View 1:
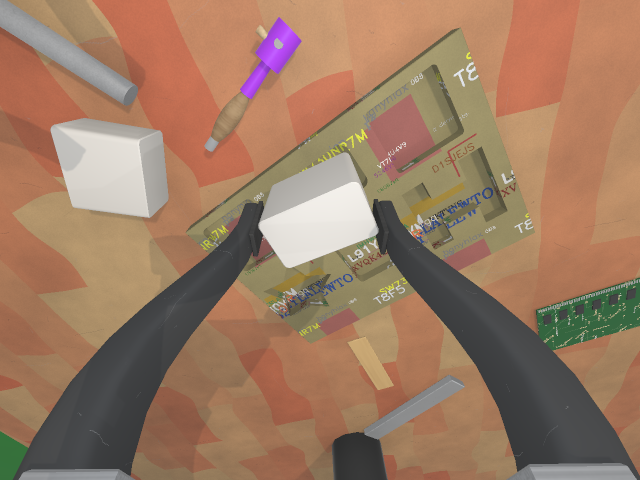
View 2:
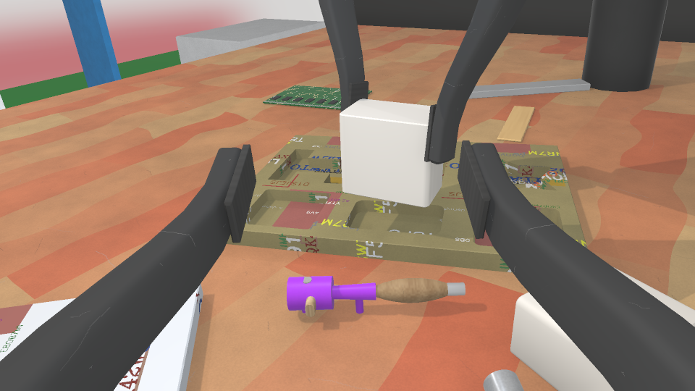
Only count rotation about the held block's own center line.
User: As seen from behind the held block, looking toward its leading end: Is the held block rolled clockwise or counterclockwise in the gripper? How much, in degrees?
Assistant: Counterclockwise, 24 degrees

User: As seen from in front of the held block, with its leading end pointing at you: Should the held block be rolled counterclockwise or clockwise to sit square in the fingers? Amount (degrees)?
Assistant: Counterclockwise, 24 degrees

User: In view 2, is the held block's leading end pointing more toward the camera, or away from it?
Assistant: Away

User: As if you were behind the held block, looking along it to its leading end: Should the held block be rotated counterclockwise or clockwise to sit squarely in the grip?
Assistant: Clockwise
